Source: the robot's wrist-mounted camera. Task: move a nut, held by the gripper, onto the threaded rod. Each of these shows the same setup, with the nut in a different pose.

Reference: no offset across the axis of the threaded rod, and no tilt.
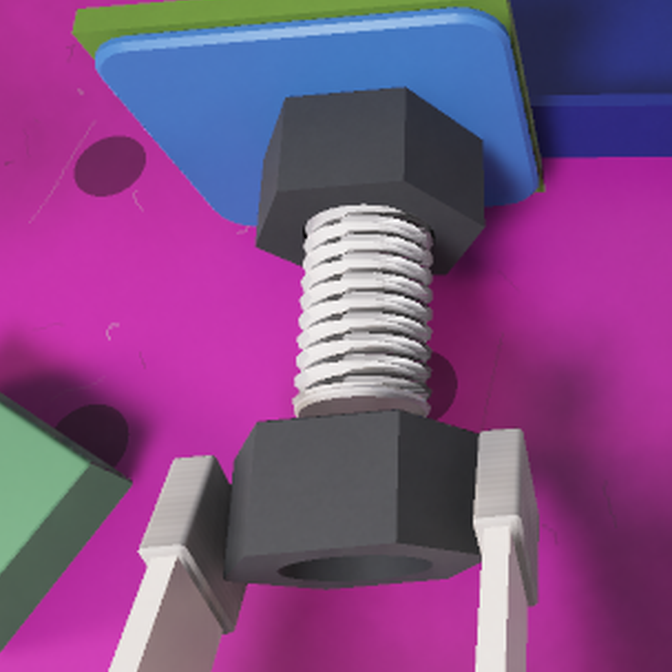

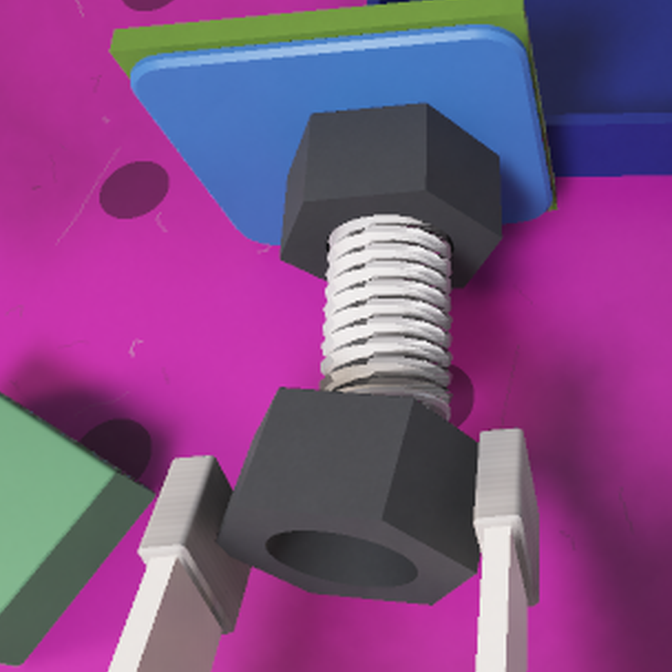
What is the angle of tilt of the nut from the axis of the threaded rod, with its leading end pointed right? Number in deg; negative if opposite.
13
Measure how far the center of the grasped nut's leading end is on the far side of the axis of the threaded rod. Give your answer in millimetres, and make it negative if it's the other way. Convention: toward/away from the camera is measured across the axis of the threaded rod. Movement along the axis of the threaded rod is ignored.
-1.8

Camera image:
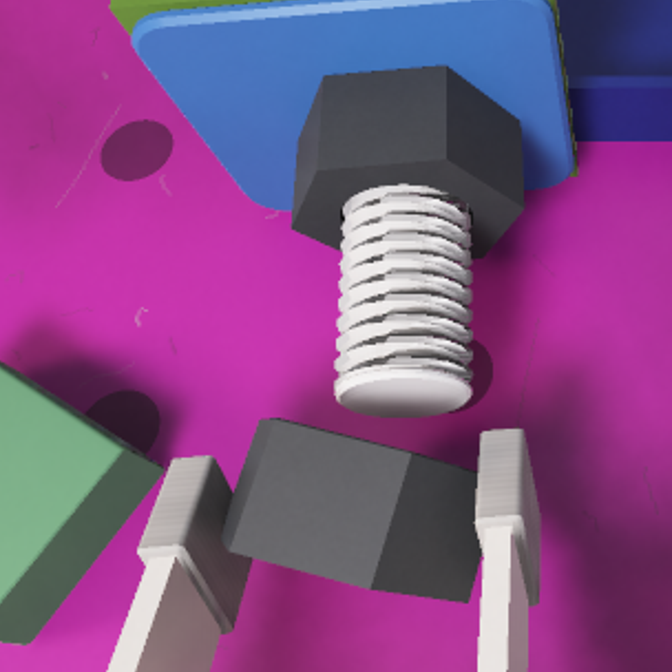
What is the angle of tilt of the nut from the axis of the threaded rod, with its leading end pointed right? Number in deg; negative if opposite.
16
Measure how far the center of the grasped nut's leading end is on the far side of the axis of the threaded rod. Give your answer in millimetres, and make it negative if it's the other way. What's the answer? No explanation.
3.5

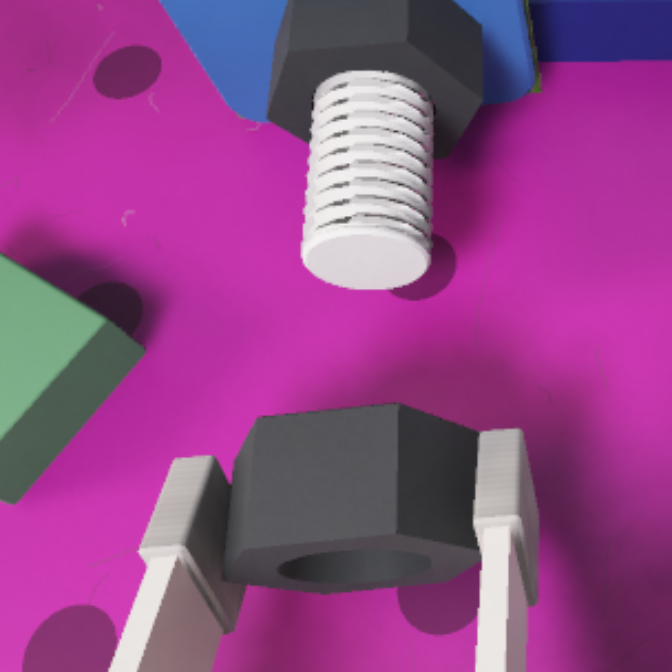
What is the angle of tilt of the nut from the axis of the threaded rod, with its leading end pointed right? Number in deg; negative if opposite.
-1
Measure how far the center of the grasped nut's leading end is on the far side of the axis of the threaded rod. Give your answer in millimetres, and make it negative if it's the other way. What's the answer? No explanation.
4.0

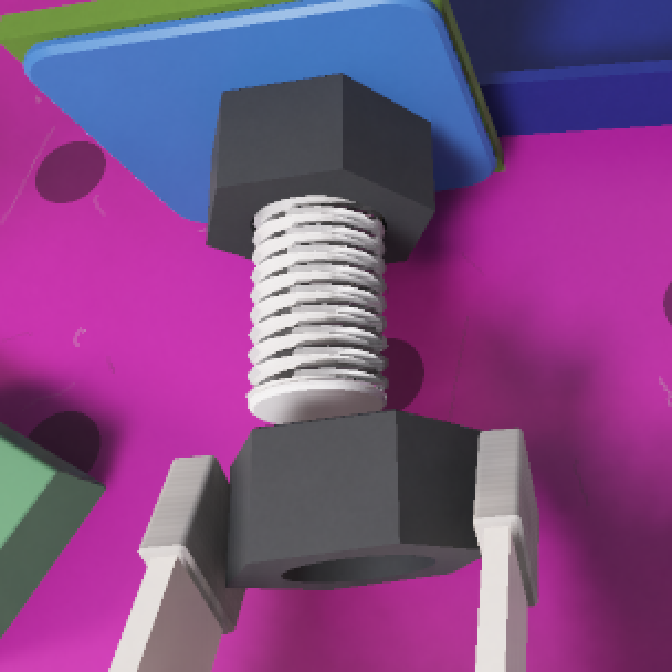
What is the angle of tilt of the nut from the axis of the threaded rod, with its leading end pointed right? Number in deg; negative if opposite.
0
